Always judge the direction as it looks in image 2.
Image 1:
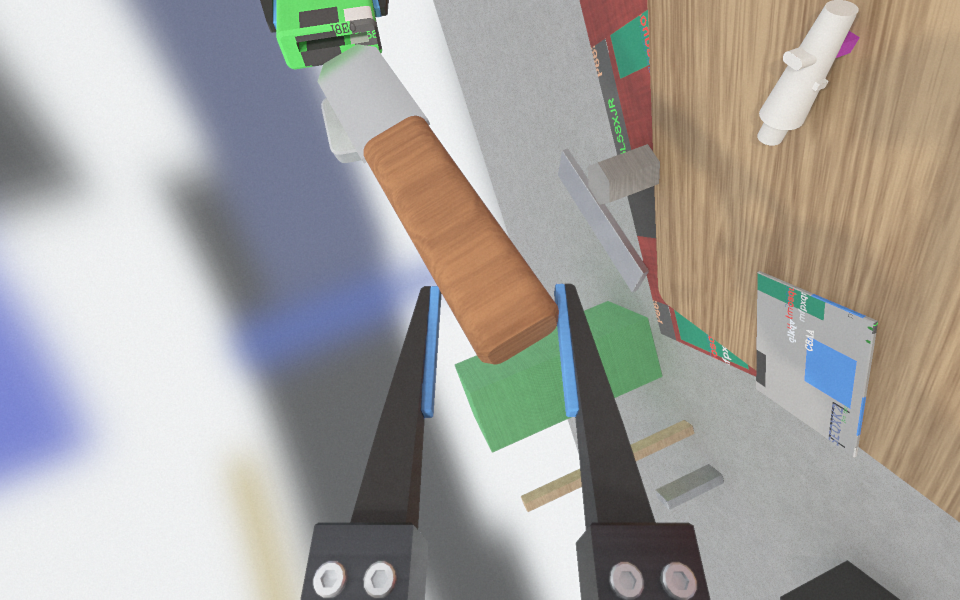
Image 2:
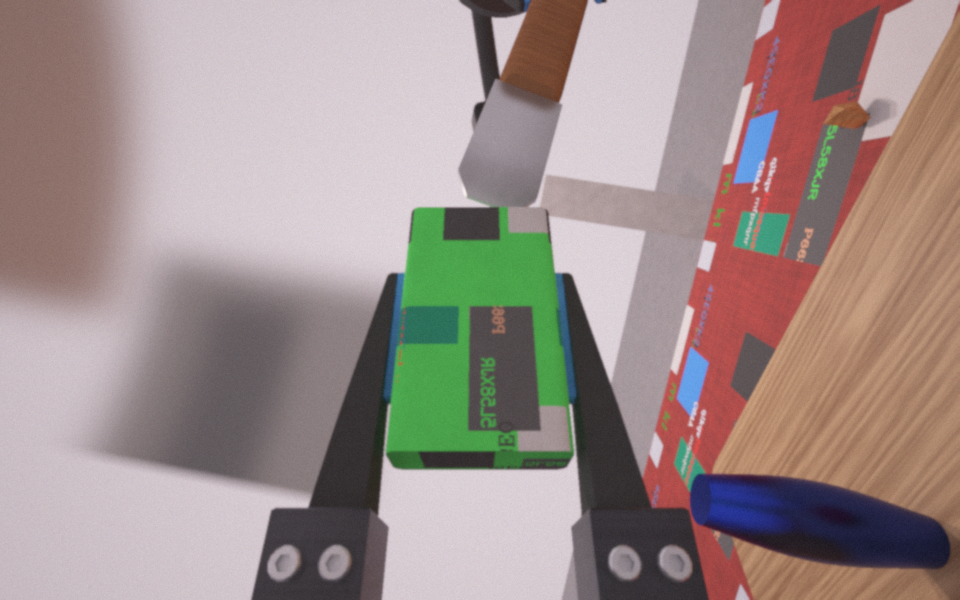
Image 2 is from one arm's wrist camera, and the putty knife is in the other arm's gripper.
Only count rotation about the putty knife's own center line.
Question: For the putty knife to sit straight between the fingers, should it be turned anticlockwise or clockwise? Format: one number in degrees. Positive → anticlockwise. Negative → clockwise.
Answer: 13
